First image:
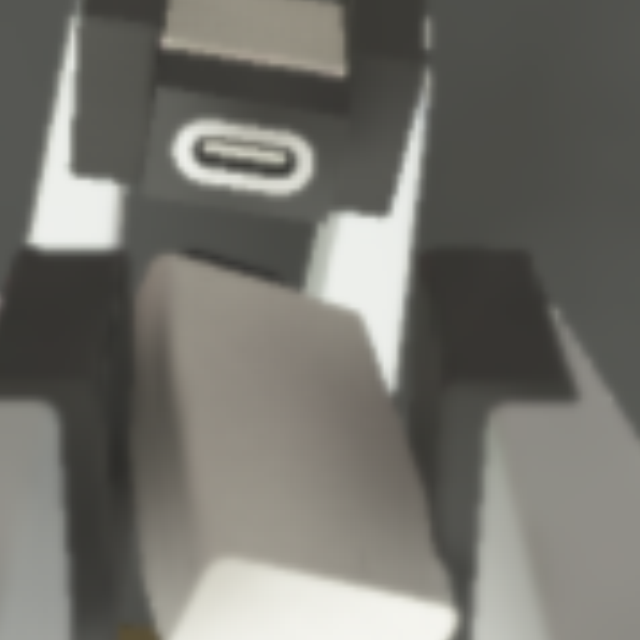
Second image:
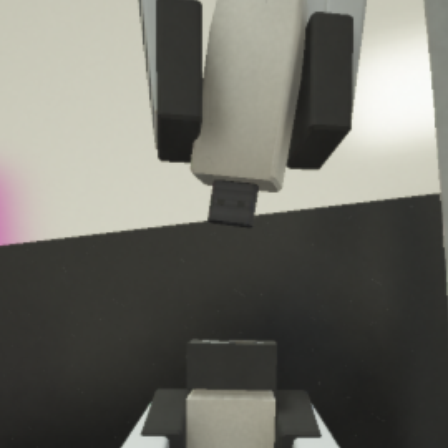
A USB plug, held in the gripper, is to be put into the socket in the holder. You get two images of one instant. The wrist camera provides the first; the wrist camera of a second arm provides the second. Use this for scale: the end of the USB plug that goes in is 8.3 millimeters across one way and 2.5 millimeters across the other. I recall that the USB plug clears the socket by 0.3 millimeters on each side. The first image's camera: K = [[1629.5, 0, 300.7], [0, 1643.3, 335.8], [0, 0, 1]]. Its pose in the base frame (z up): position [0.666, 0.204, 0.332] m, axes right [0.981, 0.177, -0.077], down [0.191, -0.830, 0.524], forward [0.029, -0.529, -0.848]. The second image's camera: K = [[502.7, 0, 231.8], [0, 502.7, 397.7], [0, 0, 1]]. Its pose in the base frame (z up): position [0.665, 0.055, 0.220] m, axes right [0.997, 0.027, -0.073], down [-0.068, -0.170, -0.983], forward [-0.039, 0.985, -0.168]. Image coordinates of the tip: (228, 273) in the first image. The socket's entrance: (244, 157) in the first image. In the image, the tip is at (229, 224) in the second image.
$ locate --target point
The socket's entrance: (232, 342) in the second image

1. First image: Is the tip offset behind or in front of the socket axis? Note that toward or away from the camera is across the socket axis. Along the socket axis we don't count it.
In front
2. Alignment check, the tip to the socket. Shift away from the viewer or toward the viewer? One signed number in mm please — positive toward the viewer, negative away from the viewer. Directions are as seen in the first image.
-1.3
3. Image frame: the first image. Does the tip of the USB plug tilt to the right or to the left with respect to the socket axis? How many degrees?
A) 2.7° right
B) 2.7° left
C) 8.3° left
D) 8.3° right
C
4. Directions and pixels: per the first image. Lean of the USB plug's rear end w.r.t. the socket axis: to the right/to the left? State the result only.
Right
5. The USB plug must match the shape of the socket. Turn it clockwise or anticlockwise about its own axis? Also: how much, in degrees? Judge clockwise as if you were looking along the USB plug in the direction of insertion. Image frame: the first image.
13.7° anticlockwise
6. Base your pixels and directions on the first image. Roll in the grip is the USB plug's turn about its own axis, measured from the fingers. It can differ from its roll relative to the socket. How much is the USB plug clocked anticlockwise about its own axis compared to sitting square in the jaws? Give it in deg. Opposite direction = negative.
-23.2
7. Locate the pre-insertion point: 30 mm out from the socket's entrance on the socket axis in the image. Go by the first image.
(236, 367)
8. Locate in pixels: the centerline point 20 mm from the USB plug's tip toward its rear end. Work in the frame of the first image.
(269, 449)
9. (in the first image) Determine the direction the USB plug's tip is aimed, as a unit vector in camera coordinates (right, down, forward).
[-0.16, -0.55, 0.82]
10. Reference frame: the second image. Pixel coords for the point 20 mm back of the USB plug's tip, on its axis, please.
(248, 102)
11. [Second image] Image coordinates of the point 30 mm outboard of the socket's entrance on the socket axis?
(235, 164)
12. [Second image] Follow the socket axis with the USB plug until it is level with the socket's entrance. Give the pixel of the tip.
(227, 341)
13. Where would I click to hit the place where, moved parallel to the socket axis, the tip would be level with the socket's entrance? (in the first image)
(235, 142)
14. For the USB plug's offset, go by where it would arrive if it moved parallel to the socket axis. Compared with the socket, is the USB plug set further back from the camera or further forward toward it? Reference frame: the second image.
Further back
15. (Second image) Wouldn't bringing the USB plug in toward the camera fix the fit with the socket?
Yes
